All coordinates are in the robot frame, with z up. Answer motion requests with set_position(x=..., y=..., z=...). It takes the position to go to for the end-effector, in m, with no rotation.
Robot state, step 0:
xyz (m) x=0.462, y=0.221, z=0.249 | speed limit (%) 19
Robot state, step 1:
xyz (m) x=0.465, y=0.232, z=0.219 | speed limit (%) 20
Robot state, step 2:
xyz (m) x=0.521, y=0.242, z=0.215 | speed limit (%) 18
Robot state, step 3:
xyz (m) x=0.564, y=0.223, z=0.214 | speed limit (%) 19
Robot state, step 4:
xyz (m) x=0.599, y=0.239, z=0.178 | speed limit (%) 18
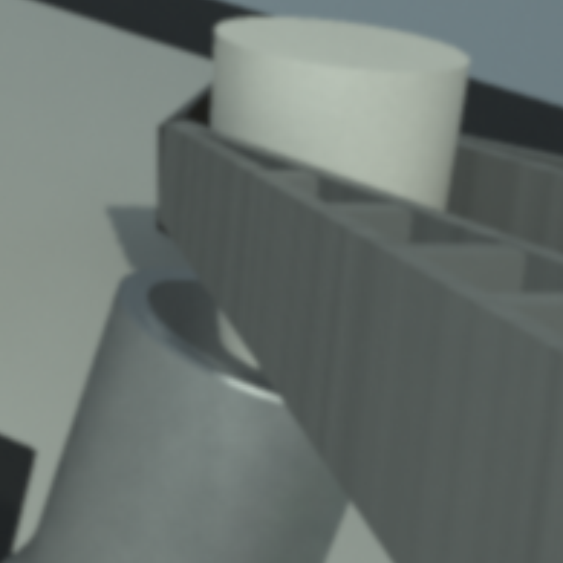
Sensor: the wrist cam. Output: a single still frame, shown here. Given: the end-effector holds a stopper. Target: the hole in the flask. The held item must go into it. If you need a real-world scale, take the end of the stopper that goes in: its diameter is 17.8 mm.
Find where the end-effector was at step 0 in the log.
x=0.462, y=0.221, z=0.249
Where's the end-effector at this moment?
x=0.599, y=0.239, z=0.178
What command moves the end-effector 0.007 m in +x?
set_position(x=0.606, y=0.239, z=0.178)
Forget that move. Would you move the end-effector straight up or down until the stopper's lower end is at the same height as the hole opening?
set_position(x=0.599, y=0.239, z=0.175)
